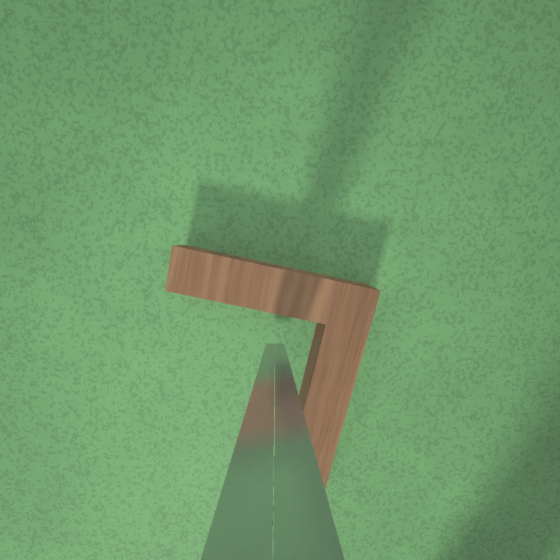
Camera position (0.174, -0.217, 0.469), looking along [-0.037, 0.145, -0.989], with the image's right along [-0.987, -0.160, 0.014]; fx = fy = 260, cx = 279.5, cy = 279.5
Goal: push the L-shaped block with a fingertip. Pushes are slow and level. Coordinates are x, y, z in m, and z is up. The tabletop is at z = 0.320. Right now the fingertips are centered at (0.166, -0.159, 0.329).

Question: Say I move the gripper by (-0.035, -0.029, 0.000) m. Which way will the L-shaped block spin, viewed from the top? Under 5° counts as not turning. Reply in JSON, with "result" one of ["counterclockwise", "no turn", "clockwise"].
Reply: {"result": "clockwise"}

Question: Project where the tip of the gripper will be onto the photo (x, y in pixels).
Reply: (346, 305)

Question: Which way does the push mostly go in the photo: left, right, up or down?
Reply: right

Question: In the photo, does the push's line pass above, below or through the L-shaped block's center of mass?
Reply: Above it

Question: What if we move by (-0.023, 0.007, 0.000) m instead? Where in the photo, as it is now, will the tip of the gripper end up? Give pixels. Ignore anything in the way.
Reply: (312, 362)

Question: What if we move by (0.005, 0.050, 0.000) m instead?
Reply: (253, 423)
